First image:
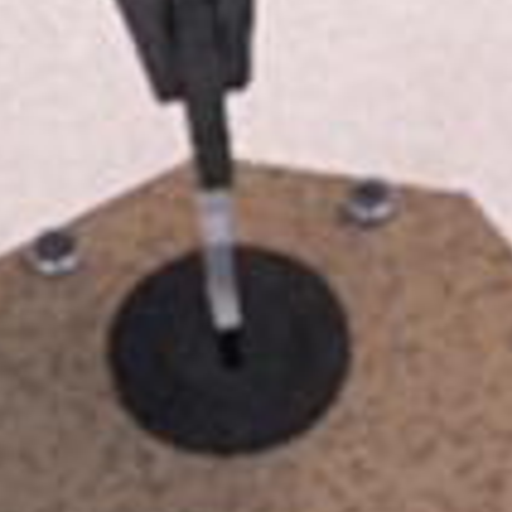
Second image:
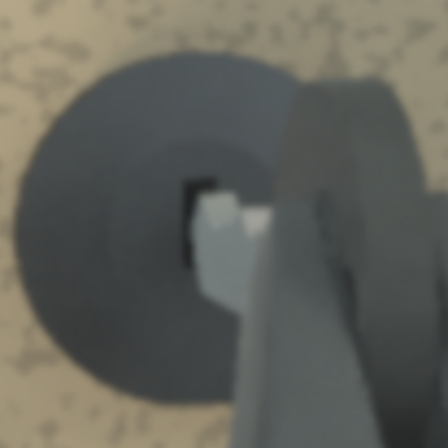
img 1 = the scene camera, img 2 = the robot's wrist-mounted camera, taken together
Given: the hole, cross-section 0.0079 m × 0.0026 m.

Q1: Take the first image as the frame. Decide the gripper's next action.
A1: It's lined up and straight, so slide it straight in.

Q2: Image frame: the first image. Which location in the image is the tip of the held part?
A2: (225, 318)

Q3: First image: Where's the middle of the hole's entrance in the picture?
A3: (228, 341)

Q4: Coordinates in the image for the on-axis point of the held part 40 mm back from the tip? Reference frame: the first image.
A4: (199, 74)

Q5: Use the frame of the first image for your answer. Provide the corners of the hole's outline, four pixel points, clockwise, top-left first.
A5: (211, 314), (234, 310), (245, 368), (221, 372)

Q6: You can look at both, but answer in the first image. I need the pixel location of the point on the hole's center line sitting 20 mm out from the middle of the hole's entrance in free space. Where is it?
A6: (212, 229)

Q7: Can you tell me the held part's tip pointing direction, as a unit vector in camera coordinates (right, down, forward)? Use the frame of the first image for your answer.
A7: [-0.01, 0.58, 0.81]

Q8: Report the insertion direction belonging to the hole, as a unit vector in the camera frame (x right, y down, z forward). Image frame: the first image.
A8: [0.01, 0.58, 0.82]

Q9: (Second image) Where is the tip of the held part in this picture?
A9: (210, 235)

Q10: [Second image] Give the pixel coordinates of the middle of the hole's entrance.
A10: (200, 230)

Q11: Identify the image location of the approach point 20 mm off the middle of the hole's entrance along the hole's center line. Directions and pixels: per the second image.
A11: (260, 252)

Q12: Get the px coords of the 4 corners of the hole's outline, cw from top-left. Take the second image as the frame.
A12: (182, 178), (217, 176), (218, 282), (182, 283)

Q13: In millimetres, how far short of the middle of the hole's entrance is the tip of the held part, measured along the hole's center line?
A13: 4.1 mm

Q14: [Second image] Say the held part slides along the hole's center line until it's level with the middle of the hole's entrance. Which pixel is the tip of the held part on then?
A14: (199, 231)

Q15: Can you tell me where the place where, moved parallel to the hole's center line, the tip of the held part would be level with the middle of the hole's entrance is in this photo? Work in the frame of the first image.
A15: (228, 340)
